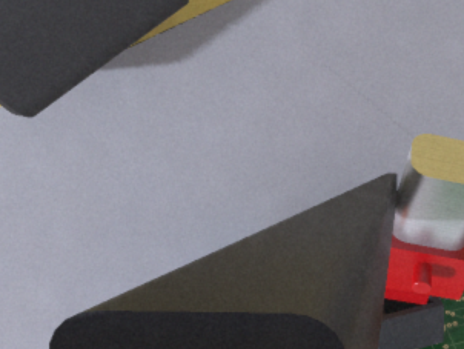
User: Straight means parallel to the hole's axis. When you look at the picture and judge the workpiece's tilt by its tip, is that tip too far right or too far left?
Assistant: The tip is too far left.
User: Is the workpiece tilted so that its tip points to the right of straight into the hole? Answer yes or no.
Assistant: no
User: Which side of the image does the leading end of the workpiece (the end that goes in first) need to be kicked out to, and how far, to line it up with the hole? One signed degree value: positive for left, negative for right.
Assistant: -13°
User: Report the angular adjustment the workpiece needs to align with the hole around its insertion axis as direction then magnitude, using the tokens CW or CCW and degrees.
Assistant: CCW 20
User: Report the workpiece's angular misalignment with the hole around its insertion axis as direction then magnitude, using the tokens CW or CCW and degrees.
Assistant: CW 20
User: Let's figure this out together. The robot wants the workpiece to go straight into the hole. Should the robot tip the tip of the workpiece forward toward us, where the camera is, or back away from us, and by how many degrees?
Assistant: Forward toward us, 8 degrees.
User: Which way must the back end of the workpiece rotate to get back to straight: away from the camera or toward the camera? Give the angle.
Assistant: Away from the camera, 8°
